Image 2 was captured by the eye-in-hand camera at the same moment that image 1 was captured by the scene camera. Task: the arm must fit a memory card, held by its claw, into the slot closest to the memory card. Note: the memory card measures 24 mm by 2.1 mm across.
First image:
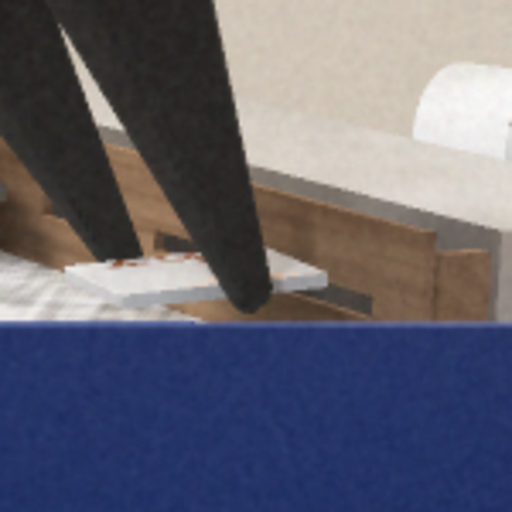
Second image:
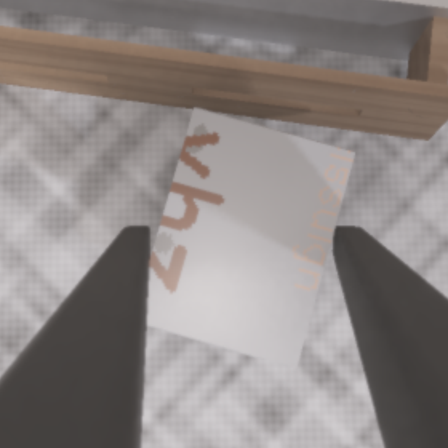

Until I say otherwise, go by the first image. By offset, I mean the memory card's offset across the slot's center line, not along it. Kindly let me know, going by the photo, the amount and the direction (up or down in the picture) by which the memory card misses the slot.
Up, 4.3 mm

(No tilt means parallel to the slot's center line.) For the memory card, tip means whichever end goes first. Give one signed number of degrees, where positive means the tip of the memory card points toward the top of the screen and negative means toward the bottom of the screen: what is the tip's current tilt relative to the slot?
4

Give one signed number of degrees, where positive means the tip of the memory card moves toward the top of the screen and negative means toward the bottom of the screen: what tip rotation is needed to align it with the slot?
-4

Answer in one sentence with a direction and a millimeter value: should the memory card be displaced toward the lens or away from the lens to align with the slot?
It should be displaced 0.8 mm away from the lens.

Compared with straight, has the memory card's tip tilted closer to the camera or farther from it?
Closer to the camera.
